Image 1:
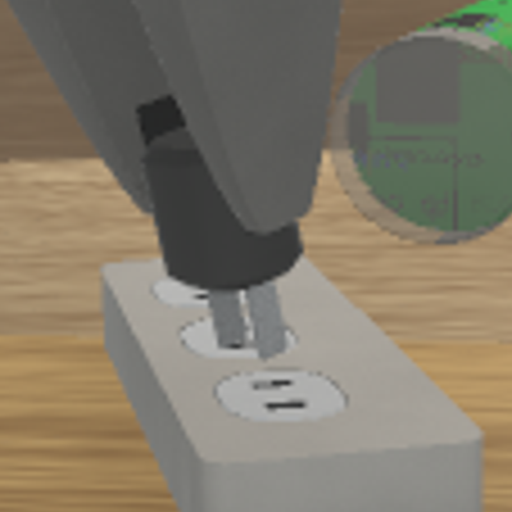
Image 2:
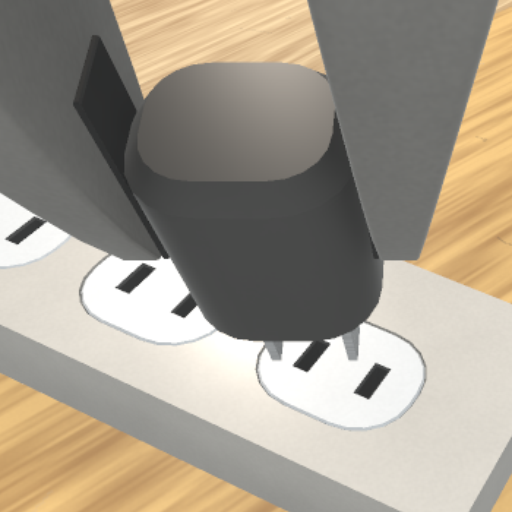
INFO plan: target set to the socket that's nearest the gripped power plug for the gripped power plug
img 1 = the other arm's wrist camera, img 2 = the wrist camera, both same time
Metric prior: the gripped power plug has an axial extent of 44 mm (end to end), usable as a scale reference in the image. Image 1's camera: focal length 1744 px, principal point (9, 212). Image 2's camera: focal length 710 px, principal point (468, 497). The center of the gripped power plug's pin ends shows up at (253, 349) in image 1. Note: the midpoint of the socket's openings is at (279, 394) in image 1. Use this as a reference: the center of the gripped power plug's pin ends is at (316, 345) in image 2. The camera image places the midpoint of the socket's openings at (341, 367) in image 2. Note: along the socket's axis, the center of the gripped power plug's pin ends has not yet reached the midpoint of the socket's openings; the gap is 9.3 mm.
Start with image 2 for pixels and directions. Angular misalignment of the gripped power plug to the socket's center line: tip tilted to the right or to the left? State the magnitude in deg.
right, 6°

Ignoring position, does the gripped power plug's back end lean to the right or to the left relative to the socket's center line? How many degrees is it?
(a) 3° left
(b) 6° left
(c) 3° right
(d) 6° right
b

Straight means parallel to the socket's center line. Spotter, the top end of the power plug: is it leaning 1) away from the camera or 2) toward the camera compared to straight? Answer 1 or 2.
2

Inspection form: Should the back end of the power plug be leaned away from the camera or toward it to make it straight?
The back end should be leaned 8° away from the camera.

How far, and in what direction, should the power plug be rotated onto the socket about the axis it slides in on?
26 degrees clockwise

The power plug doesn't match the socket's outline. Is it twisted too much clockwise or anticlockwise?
anticlockwise

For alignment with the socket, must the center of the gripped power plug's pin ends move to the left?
no

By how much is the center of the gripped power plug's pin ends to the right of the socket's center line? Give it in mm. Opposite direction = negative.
-4

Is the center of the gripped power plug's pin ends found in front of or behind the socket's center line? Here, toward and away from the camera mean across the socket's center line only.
in front

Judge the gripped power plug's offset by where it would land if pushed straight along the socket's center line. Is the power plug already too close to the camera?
Yes
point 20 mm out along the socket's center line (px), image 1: (276, 296)
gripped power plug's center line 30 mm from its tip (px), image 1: (221, 204)
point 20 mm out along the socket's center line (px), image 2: (331, 282)
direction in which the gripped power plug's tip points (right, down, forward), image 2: [0.00, 0.37, 0.93]
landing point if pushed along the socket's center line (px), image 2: (322, 381)
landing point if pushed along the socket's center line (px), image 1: (255, 394)

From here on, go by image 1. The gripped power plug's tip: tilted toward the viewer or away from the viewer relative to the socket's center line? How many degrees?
away, 3°

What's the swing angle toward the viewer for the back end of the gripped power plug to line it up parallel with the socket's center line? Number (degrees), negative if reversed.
-3

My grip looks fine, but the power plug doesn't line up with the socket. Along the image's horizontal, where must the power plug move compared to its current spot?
To the right of it.
